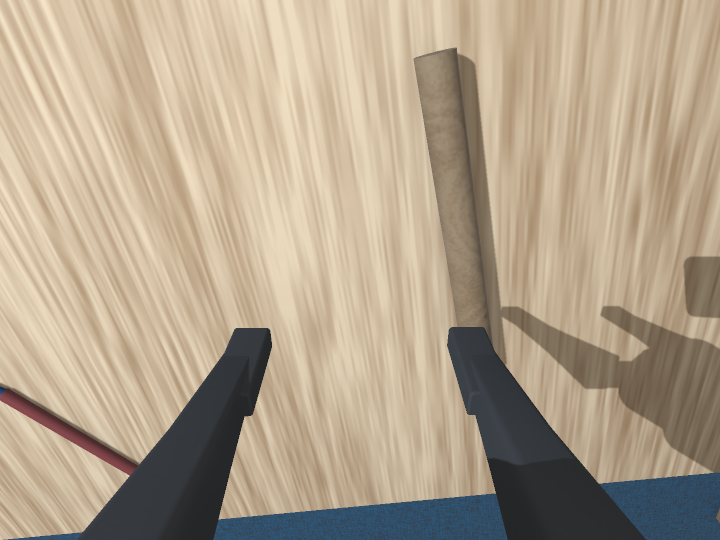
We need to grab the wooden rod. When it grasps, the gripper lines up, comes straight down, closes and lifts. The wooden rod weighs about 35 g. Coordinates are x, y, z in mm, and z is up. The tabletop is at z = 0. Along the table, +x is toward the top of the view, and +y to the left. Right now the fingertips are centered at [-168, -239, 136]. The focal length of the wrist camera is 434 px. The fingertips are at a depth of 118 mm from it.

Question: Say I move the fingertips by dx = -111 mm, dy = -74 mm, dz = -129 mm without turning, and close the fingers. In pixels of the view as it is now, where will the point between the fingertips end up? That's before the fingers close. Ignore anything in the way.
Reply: [472, 357]

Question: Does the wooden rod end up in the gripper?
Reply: Yes.
